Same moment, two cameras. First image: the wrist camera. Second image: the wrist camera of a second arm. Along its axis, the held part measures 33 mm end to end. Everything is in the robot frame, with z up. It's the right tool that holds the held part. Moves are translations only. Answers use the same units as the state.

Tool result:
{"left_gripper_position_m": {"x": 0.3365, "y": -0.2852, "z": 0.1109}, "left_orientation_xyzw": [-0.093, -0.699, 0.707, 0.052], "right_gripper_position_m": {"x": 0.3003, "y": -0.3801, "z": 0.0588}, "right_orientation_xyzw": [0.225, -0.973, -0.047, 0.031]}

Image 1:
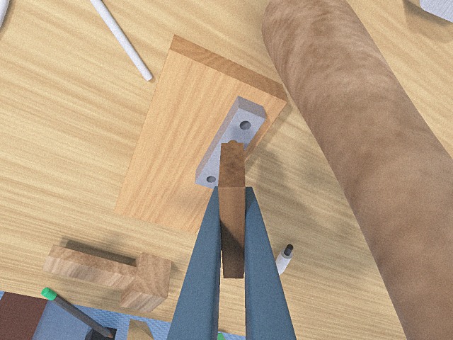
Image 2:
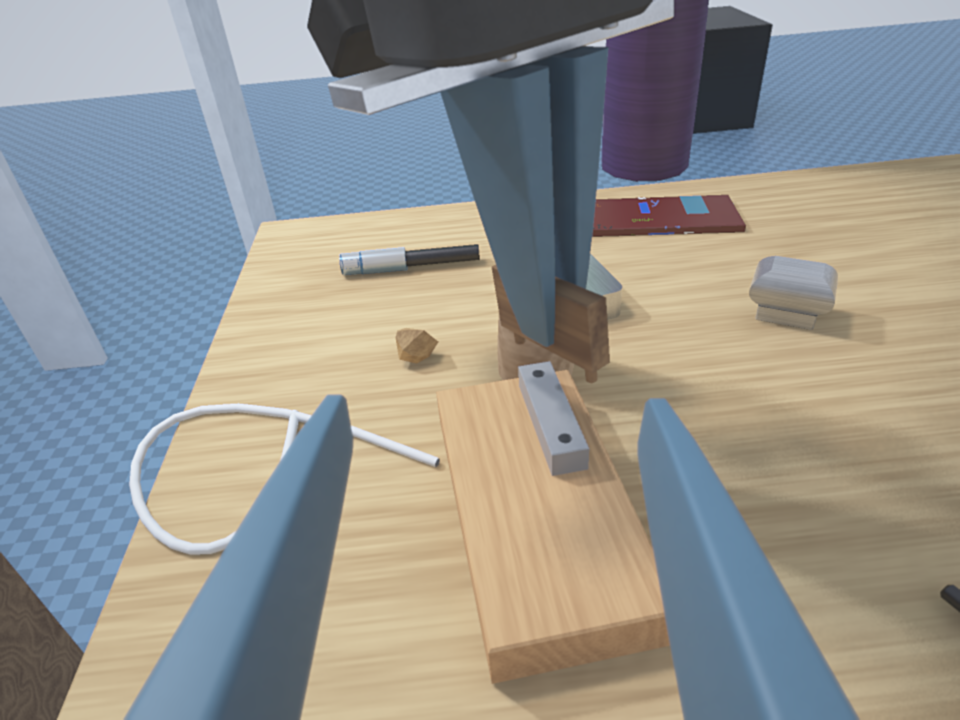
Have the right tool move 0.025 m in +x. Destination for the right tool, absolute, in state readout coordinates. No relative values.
{"x": 0.3253, "y": -0.3801, "z": 0.0588}
